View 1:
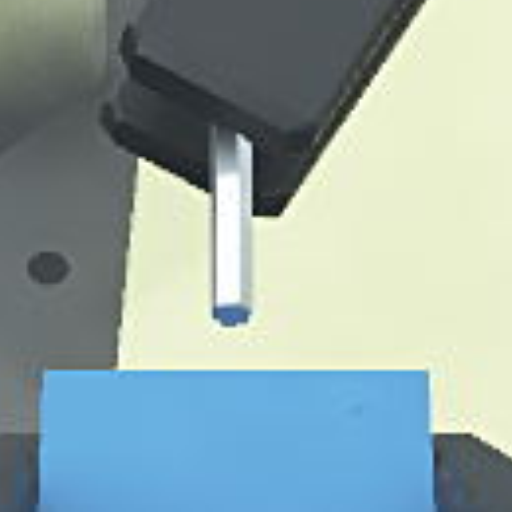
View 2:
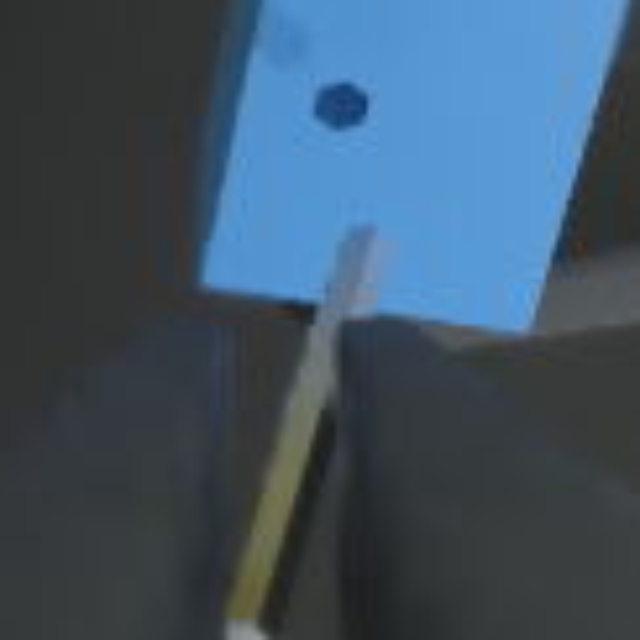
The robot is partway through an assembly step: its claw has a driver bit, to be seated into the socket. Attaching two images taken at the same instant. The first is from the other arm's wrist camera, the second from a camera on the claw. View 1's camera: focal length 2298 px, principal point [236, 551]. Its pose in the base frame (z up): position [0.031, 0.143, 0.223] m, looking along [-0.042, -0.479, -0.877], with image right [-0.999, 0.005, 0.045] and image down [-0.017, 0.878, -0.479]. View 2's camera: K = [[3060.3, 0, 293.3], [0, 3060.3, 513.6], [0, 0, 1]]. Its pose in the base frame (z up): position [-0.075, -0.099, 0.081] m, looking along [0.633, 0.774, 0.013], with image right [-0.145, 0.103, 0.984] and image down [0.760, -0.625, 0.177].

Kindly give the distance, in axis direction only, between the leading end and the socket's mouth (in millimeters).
10.9 mm
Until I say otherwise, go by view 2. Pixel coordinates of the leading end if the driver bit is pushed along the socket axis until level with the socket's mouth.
[359, 141]
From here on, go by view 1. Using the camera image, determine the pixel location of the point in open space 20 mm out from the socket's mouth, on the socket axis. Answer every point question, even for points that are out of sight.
[262, 218]
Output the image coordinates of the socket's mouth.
[263, 461]
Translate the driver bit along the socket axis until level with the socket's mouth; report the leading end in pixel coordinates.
[231, 452]
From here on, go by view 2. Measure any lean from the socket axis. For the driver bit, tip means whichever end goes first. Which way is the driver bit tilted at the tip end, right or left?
Right
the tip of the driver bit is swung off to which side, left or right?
right
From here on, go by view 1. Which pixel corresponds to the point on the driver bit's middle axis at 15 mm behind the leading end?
[231, 163]
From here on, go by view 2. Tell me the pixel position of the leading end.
[365, 245]
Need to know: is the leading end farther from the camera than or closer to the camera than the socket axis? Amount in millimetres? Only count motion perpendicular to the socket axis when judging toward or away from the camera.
farther, 2.6 mm
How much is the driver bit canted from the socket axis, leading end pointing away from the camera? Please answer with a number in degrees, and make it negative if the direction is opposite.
3
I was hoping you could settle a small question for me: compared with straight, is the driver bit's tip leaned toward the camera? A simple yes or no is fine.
No
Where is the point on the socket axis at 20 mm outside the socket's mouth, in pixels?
[351, 302]
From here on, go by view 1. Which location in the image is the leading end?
[231, 315]
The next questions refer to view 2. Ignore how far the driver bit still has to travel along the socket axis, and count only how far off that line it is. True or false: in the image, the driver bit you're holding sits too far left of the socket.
False
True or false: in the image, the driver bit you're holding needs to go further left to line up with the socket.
True
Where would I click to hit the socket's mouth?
[341, 106]
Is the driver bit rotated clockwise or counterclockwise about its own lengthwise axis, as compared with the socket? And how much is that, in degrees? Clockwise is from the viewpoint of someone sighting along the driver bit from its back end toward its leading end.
clockwise, 12°
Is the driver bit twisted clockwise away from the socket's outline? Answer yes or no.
Yes
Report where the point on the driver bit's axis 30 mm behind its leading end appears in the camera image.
[268, 565]
